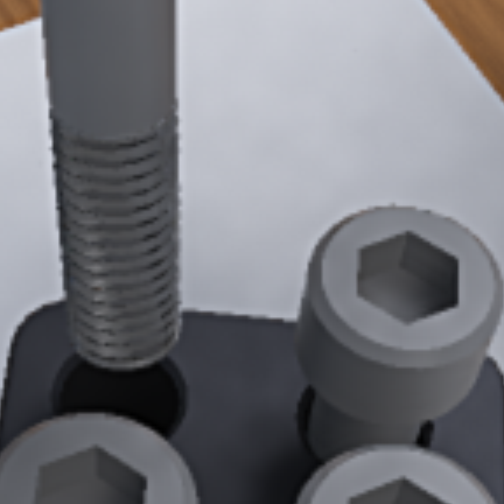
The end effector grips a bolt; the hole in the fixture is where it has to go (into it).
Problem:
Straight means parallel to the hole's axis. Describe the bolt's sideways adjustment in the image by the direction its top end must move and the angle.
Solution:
Right, 3°
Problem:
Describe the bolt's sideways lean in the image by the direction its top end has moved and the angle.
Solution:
Left, 3°
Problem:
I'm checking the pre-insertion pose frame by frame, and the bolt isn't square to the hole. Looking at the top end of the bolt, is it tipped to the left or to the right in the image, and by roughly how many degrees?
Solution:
To the left, about 3°
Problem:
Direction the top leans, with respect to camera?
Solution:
Away from the camera.
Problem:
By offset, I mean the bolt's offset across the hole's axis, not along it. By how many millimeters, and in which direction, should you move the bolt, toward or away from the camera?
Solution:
4 mm toward the camera
